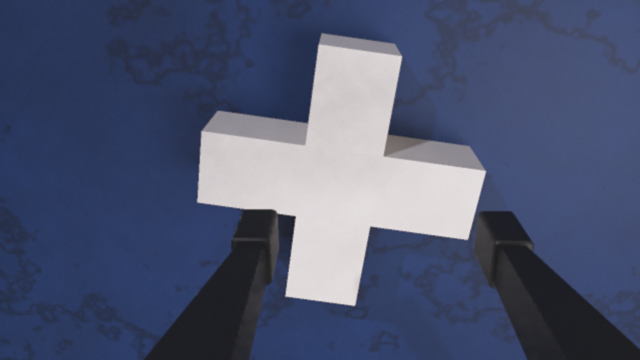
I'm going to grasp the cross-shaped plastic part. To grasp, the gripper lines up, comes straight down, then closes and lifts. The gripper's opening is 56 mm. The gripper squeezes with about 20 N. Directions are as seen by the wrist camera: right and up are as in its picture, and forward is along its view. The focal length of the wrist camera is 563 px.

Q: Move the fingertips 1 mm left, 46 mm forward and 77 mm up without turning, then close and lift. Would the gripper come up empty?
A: Yes
